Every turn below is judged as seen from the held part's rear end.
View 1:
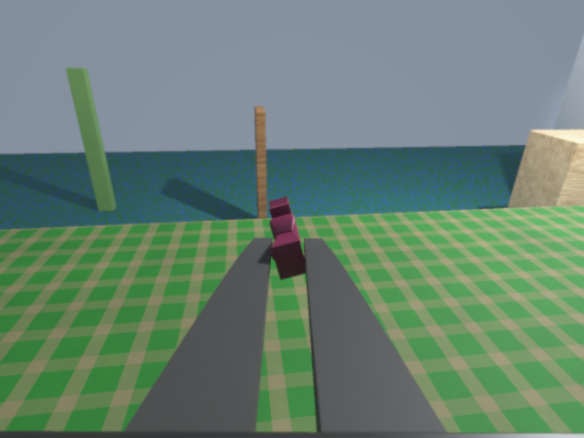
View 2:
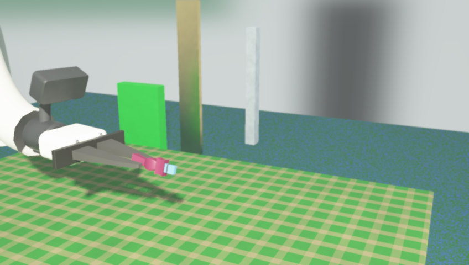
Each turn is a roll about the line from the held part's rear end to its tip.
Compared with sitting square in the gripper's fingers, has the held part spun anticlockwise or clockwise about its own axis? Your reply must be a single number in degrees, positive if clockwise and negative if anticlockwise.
-15
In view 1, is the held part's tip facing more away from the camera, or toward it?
Away
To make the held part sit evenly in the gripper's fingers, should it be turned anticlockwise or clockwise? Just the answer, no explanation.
Clockwise
